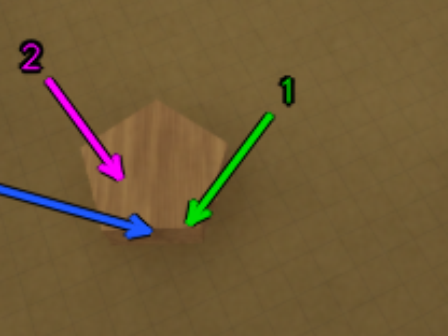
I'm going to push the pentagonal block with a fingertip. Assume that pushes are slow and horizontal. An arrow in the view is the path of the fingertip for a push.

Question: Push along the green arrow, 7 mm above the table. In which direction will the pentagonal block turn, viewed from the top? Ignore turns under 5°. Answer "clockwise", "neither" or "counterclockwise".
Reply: clockwise
